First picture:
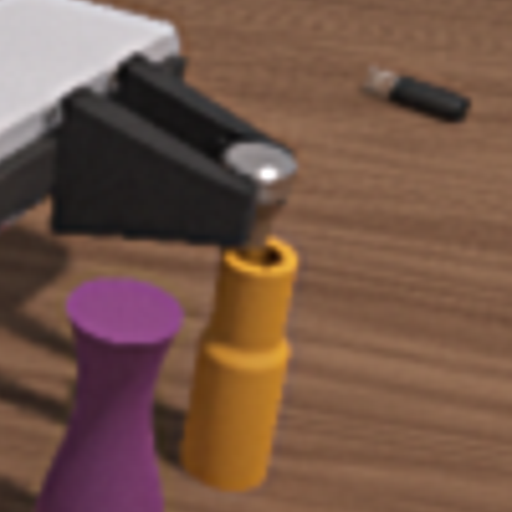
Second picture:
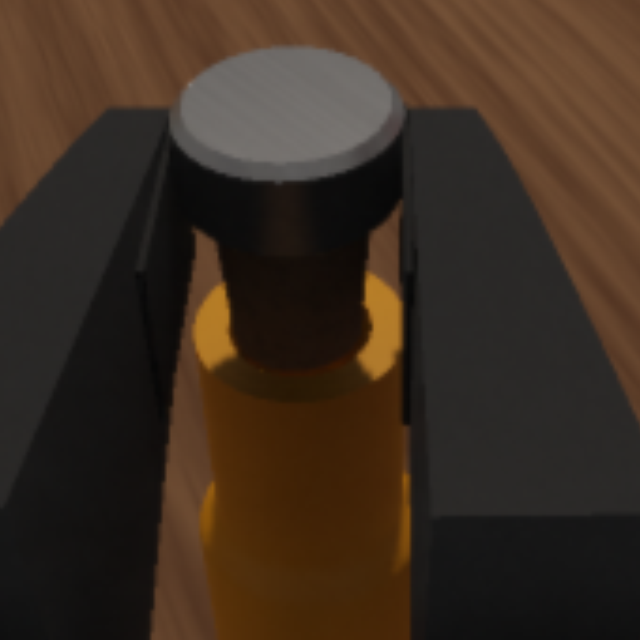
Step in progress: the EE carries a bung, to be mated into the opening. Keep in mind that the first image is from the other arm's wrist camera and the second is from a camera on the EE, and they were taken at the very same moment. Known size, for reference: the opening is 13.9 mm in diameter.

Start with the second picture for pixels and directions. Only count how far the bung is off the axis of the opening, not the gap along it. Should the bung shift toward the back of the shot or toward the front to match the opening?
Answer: Toward the back
